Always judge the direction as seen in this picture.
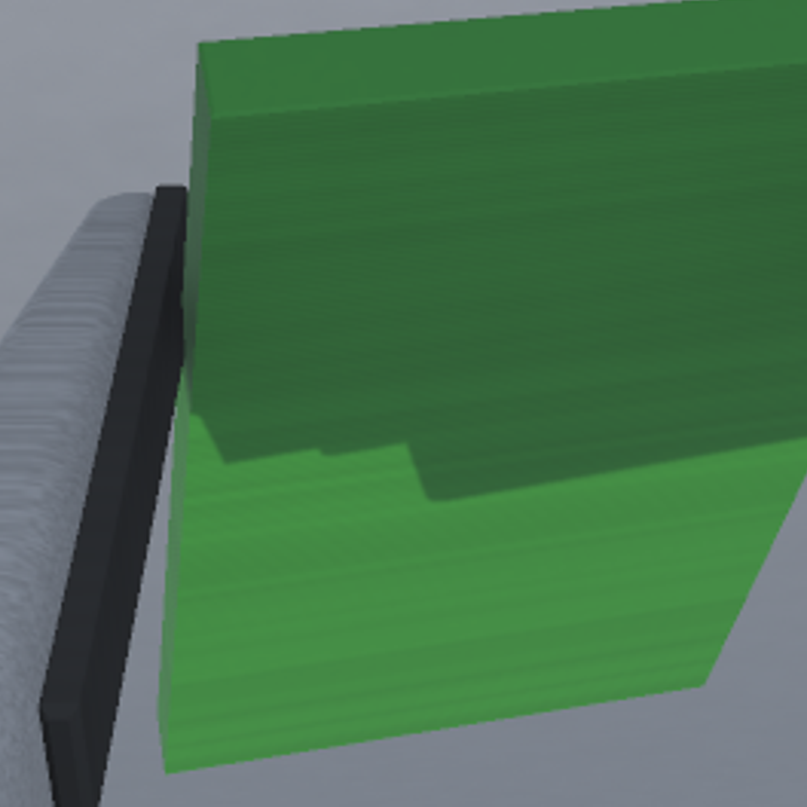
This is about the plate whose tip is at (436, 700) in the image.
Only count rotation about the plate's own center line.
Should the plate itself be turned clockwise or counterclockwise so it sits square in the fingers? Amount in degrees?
13° clockwise
